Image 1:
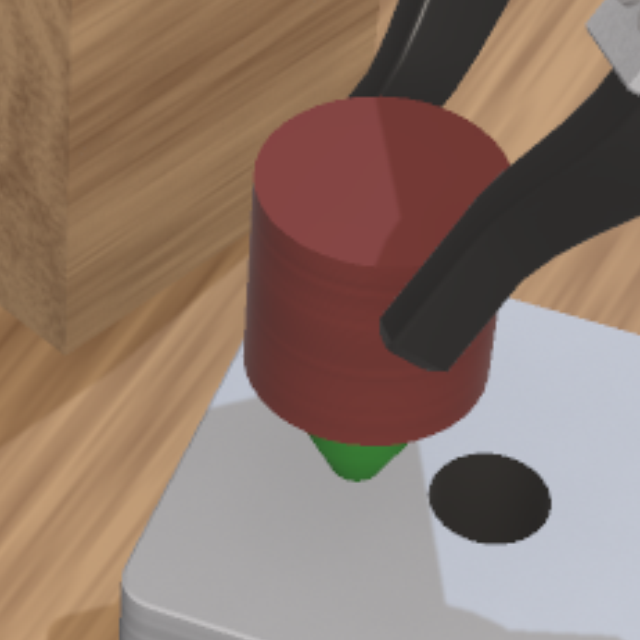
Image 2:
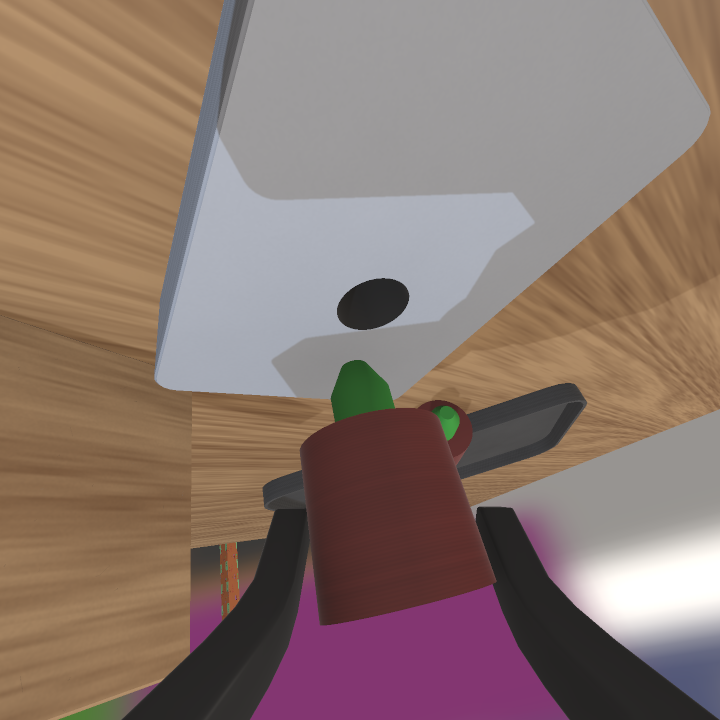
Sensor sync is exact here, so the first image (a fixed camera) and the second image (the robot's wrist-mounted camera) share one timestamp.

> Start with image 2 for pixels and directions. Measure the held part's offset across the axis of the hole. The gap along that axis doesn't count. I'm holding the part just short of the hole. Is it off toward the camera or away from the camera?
It's off away from the camera.

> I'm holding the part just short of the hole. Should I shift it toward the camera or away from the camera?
I should shift it toward the camera.

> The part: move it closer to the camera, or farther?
Closer

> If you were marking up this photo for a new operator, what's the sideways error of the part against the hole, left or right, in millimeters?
Left, 9 mm

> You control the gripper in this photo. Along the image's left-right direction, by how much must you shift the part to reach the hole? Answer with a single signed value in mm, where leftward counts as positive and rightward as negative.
-9 mm

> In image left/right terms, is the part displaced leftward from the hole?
Yes

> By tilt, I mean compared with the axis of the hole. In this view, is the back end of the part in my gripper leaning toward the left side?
Yes
